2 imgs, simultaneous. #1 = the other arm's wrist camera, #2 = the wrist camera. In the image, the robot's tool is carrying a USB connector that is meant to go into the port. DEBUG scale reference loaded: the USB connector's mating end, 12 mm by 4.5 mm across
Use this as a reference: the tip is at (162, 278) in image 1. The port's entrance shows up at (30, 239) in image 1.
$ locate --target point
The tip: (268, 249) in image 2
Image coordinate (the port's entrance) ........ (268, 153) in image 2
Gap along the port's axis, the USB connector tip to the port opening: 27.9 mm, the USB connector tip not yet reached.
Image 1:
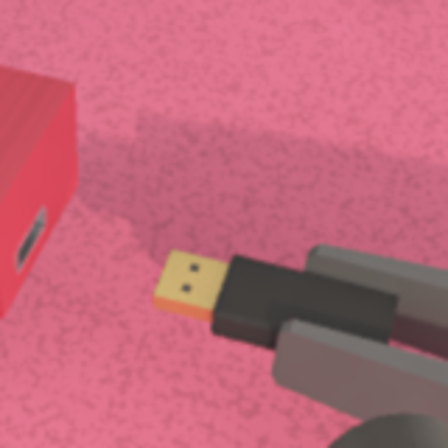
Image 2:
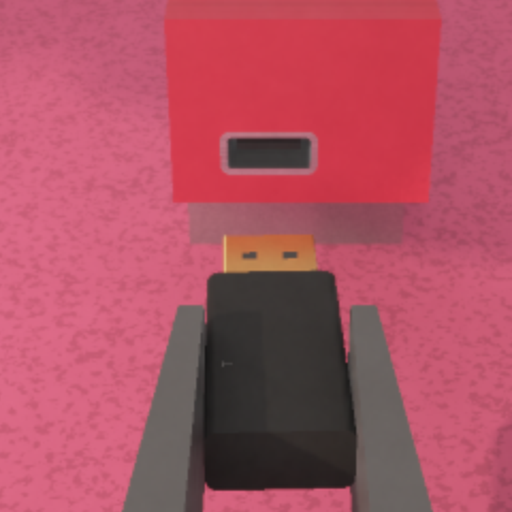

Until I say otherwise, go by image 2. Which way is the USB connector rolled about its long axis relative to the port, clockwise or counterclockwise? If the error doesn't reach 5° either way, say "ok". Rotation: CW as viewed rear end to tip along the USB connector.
ok
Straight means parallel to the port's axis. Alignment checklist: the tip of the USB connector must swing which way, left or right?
right
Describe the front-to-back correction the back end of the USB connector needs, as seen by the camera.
Leaning away from the camera
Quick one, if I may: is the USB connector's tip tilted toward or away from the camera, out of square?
Away
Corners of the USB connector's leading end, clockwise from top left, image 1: (171, 248), (171, 262), (152, 308), (152, 294)
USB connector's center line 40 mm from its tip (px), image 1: (362, 330)
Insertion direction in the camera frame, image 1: [-0.94, -0.30, 0.17]
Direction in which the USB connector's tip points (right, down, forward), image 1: [-0.95, -0.25, 0.18]
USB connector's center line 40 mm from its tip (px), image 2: (278, 430)
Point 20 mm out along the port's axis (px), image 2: (268, 220)
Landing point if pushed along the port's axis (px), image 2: (269, 152)
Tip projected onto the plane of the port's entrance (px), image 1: (31, 238)
